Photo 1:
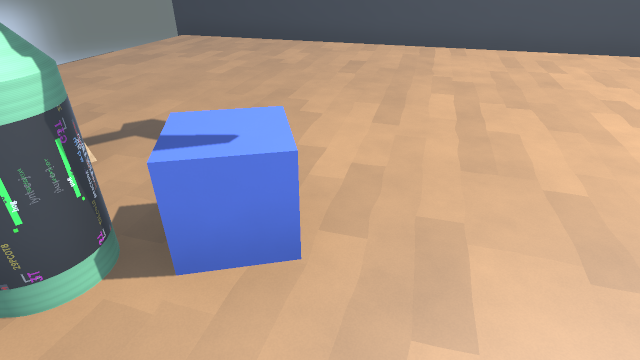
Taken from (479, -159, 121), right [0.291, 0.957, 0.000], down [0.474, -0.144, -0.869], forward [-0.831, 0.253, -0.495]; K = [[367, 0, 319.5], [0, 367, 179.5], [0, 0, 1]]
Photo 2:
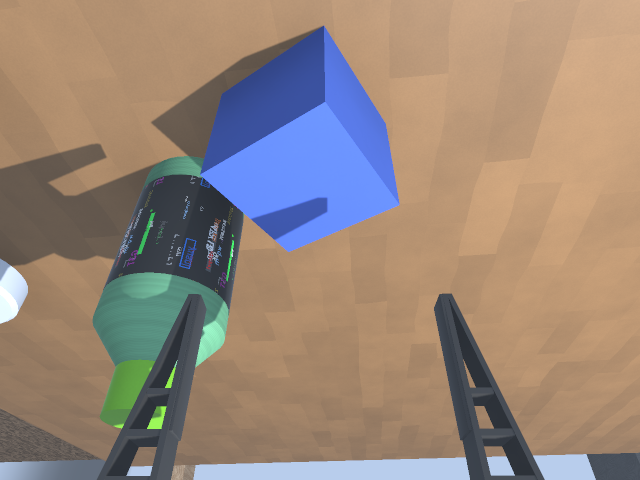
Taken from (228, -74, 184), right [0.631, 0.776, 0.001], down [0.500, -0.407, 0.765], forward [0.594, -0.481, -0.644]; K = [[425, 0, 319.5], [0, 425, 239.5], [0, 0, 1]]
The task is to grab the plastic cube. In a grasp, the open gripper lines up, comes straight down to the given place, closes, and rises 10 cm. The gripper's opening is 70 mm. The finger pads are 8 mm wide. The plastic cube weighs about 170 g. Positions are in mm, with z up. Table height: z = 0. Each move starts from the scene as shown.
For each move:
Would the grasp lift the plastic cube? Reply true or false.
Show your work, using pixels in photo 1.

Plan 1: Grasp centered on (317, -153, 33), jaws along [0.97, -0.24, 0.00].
Open fingertips: (243, 147) and (221, 219)
Their height above the table: 33 mm
Way in: clear.
The fingers overlap it by 25 mm from their tips.
Width at the pads: 58 mm
Once gripped, the pads press on it about 5° from head-on.
Weight: about 170 g
Center of mass: (233, 183), 2 mm horizontally from the middle of where it's gripped
The pads can hold that.
Answer: true

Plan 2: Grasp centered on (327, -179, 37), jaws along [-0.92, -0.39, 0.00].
Open fingertips: (150, 161) and (211, 225)
Their height above the table: 37 mm
Way in: clear.
The fingers overlap it by 21 mm from their tips.
They meet a corner or a slope.
That's too steep for friction to hold.
Answer: false
